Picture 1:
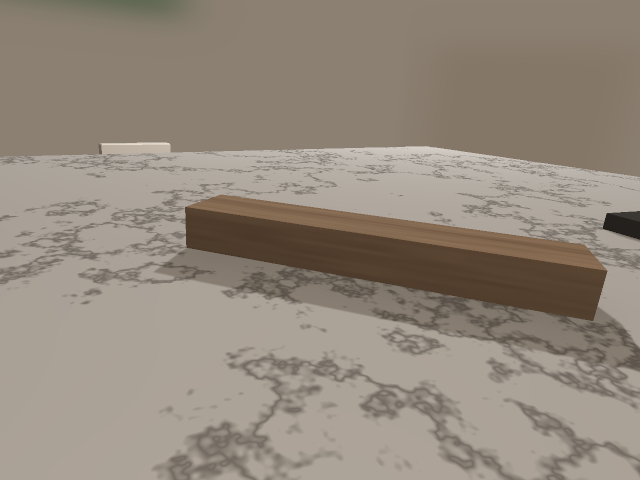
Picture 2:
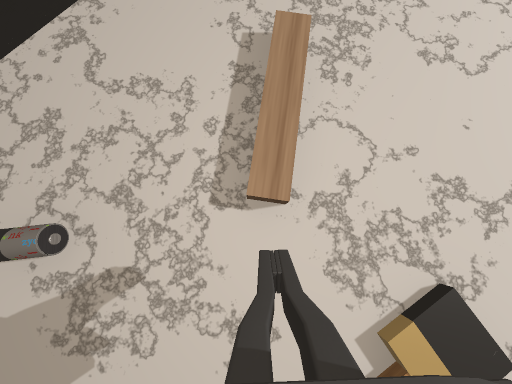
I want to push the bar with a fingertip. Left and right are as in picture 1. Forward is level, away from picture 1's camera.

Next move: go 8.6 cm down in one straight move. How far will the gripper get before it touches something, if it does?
About 6.6 cm
